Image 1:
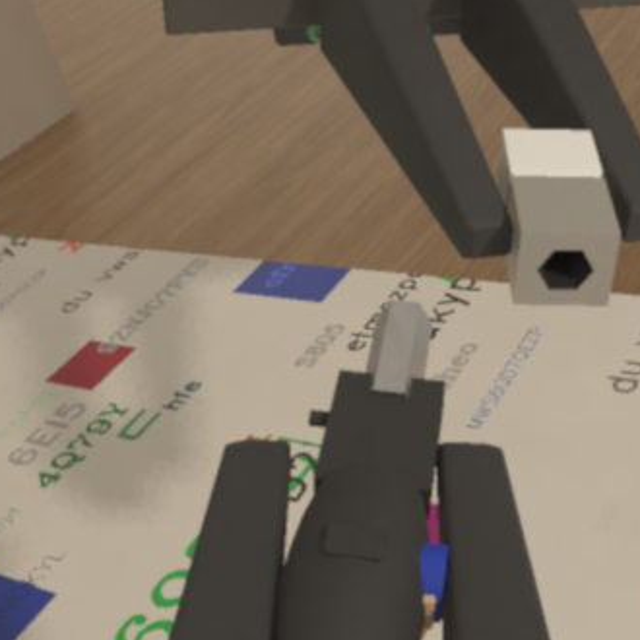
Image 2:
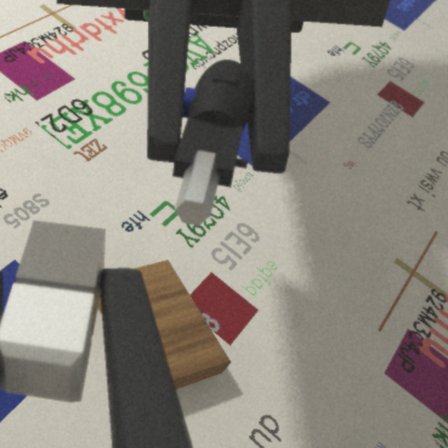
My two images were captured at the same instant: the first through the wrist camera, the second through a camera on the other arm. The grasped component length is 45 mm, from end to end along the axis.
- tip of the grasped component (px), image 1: x=405, y=319
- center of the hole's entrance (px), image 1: x=565, y=270
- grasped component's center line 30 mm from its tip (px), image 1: x=362, y=546
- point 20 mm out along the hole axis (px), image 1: x=592, y=393
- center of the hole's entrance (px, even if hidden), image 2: x=69, y=249
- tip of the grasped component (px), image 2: x=192, y=213
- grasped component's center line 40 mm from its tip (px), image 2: x=224, y=89
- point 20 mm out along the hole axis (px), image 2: x=88, y=170
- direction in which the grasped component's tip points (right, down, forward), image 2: [-0.32, 0.57, -0.76]
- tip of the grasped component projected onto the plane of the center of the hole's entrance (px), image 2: x=190, y=258
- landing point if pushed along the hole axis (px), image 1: x=403, y=259
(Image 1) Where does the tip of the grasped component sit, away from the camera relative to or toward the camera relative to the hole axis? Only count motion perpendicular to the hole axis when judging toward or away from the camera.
toward
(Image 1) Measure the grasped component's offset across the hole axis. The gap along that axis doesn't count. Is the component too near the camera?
Yes
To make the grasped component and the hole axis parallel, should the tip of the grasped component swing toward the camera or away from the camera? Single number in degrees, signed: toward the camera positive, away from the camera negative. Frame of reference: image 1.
+1.5
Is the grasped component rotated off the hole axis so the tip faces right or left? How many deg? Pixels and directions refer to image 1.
right, 7.6°
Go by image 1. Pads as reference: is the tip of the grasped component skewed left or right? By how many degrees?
right, 7.7°
